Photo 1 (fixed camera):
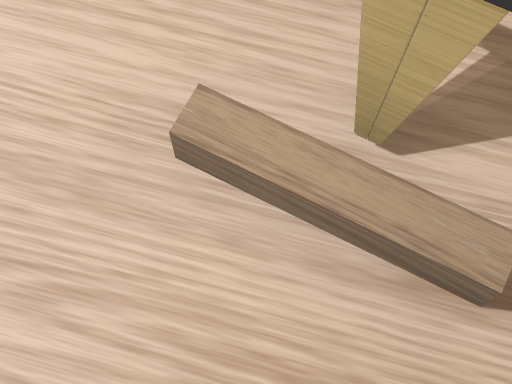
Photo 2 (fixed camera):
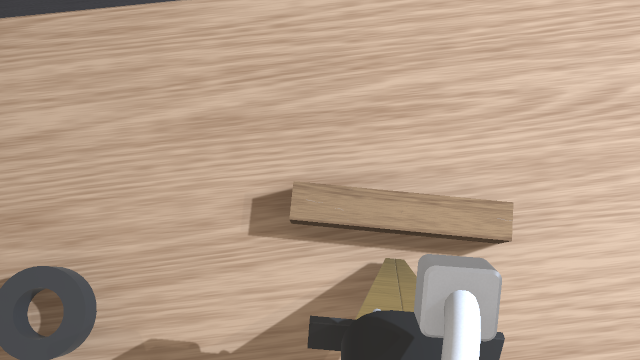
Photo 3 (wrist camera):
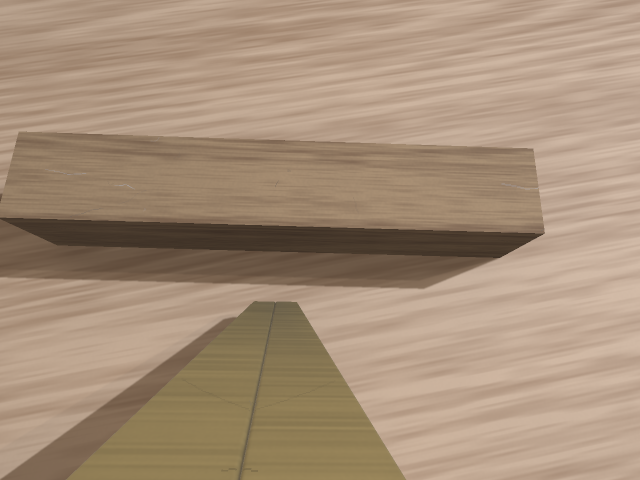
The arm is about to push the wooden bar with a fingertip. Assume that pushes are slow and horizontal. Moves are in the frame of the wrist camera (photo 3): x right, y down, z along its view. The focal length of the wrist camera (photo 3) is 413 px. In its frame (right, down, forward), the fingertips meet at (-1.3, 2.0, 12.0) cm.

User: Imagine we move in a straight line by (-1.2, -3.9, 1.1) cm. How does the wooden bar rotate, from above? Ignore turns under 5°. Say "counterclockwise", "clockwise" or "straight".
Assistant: clockwise

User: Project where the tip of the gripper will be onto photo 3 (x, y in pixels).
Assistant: (240, 181)

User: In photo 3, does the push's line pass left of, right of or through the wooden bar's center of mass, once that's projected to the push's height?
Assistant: Left of it

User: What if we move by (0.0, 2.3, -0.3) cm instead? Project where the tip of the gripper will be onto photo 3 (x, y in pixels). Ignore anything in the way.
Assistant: (274, 391)

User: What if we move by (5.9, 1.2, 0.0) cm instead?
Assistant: (478, 351)

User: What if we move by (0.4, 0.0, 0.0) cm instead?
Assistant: (288, 309)

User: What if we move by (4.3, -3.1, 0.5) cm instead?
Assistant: (419, 204)
